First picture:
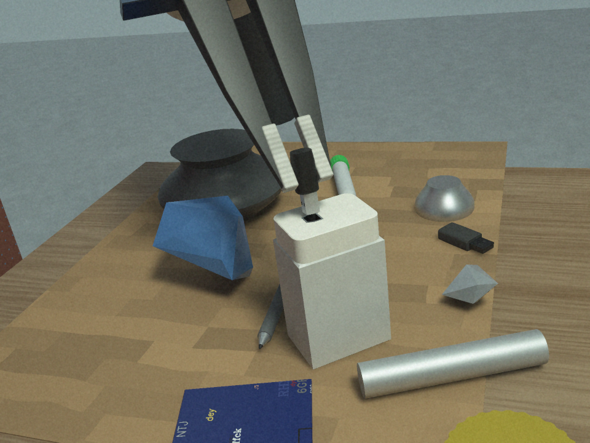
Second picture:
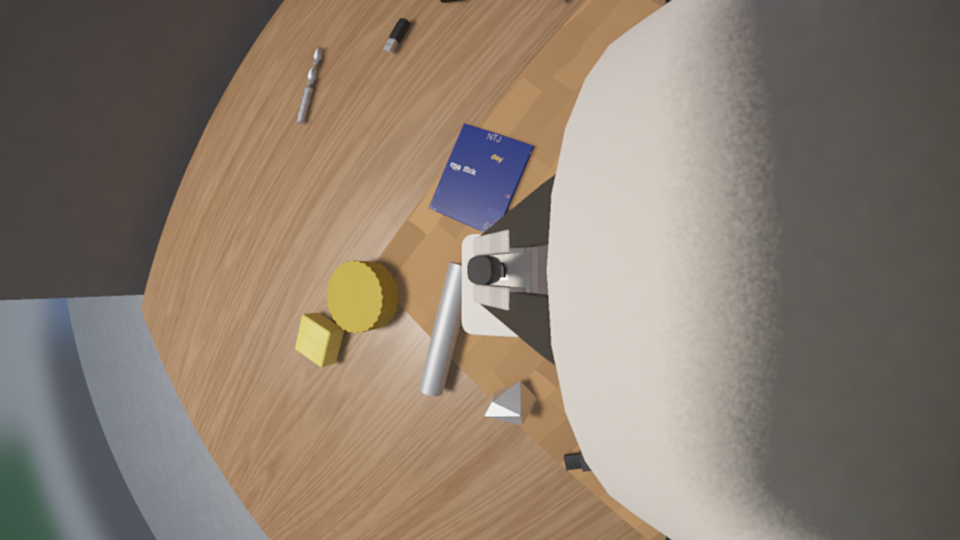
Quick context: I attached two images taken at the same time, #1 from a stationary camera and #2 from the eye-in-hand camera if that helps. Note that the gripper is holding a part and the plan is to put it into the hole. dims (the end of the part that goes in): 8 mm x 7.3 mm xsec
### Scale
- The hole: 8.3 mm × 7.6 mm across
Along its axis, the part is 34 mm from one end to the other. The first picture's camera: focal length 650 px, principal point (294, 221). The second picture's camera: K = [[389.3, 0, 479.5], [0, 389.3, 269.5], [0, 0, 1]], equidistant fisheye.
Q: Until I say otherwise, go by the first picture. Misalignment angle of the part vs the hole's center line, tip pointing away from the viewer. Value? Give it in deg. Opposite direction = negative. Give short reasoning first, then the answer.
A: Tip at (310, 212)
30 mm back along its center line: (301, 158)
If it were straight, that would be at (304, 160)
The difference has a component of 2.7 px away from the viewer
At about 0.73 px/mm, that's 2.7 / 0.73 = 3.7 mm
Its tail end leans asin(3.7 / 30) = 7° that way, so its tip points toward the viewer
Final answer: -7
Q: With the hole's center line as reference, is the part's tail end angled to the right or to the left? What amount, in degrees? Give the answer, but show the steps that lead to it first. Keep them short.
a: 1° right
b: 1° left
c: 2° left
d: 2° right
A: Tip at (310, 212)
30 mm back along its center line: (301, 158)
If it were straight, that would be at (304, 160)
The difference has a component of 2.4 px to the left
At about 1.93 px/mm, that's 2.4 / 1.93 = 1.2 mm
Its tail end leans asin(1.2 / 30) = 2° that way, so its tip points to the right
Final answer: c
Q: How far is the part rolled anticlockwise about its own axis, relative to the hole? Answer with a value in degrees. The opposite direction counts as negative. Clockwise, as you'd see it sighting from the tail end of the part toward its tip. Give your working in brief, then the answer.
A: Across its tip, its midline runs from (304, 214) to (317, 210)
Matched to the hole, that would run from (304, 214) to (317, 210)
So it's rolled about 0°
Final answer: 0
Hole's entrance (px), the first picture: (311, 217)
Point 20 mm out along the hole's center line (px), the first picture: (307, 184)
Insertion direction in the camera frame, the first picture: [0.12, 0.88, 0.46]
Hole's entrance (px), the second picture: (497, 269)
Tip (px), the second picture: (495, 269)
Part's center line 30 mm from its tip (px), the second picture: (481, 270)
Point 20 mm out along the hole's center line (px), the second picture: (483, 269)
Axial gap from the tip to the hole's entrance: 3.5 mm
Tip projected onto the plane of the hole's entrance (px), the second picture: (497, 269)
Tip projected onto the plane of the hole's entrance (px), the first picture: (311, 218)
